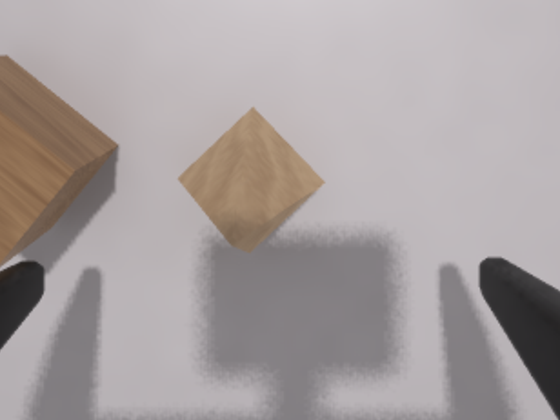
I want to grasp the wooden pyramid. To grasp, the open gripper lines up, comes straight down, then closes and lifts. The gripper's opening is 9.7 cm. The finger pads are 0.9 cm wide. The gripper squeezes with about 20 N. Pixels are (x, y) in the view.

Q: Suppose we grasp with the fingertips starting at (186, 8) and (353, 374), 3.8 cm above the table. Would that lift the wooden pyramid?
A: No
